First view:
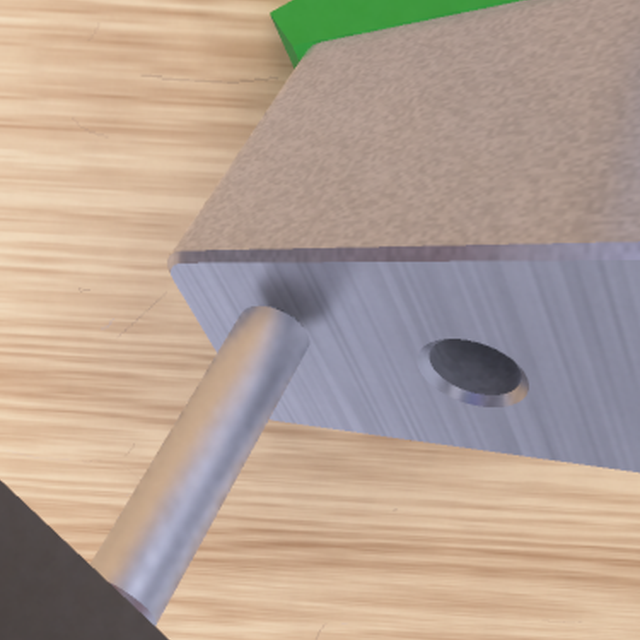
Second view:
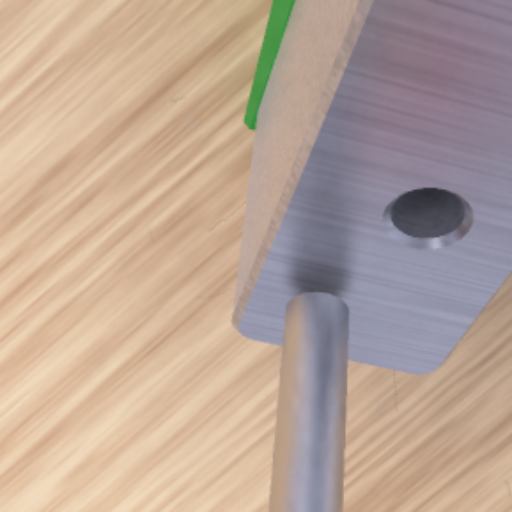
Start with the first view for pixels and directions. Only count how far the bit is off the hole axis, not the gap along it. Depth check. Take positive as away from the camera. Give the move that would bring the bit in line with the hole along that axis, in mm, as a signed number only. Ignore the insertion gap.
-4.0
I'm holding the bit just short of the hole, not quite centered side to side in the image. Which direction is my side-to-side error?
Leftward.
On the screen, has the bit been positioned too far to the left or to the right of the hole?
It has been positioned too far to the left.
